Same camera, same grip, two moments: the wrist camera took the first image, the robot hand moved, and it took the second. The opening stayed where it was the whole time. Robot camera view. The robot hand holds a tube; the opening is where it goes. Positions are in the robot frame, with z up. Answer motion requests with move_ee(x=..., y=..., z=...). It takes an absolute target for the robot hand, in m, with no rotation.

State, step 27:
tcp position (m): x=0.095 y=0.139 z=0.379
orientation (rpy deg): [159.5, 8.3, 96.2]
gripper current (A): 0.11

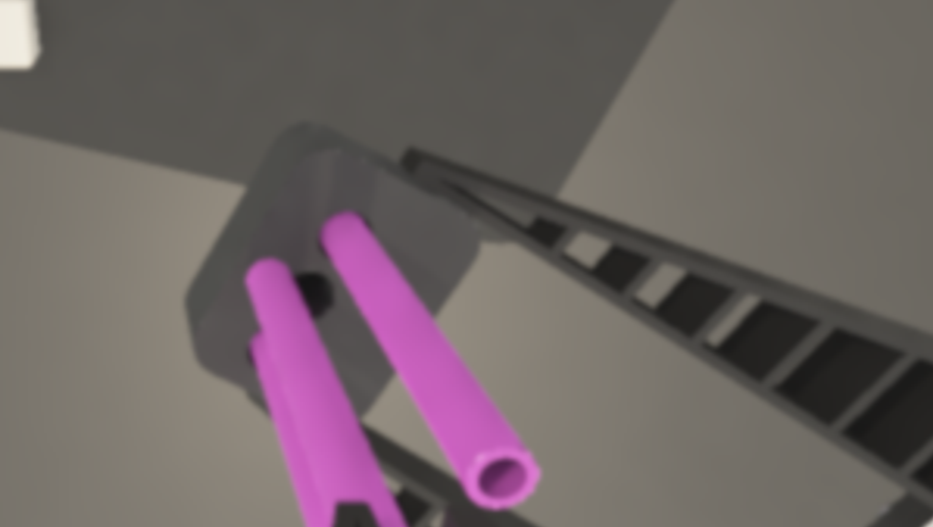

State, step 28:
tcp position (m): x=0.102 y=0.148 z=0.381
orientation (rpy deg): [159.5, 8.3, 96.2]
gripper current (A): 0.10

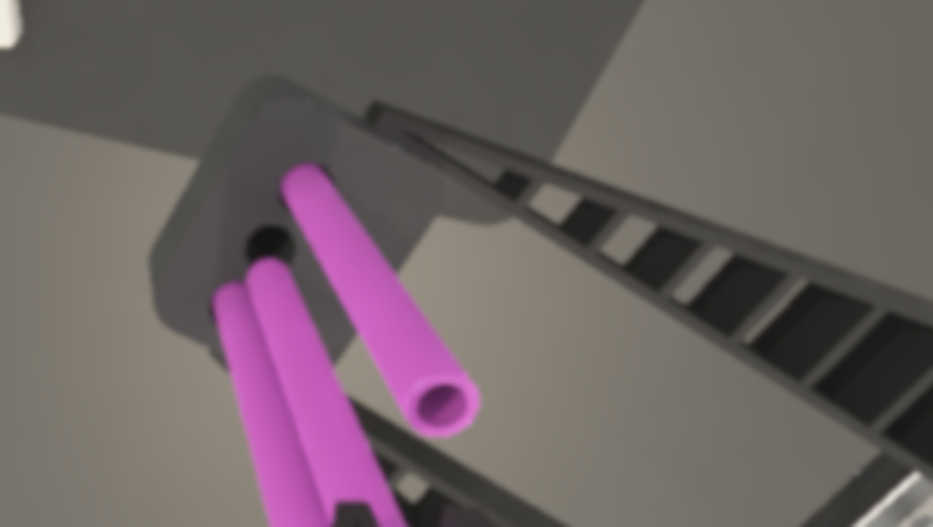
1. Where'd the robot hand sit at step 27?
x=0.095 y=0.139 z=0.379
